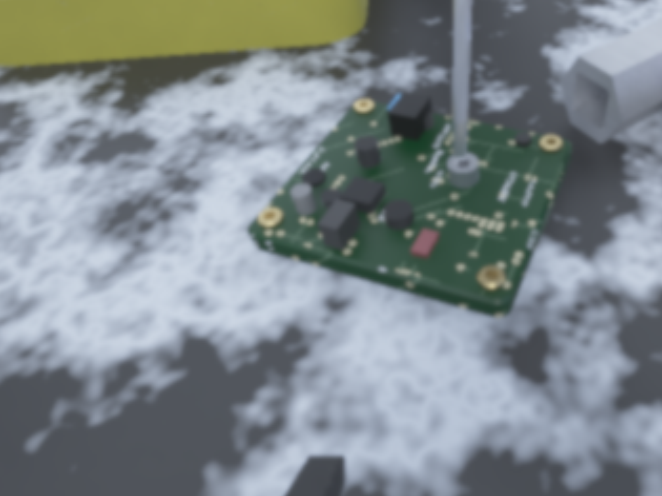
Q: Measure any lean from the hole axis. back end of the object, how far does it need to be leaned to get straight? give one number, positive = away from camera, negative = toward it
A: -3°
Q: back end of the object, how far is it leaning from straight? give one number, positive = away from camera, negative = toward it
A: +3°
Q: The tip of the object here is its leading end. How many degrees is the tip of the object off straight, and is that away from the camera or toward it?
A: 3°, toward the camera
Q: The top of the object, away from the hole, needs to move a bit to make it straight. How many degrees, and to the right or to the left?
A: 4° to the left
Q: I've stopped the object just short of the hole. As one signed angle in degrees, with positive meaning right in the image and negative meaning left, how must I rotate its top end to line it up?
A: -4°
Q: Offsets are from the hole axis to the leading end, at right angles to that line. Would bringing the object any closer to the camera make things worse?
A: Yes
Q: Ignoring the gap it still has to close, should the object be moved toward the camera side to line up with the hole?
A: No
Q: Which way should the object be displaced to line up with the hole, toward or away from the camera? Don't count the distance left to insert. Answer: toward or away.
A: away
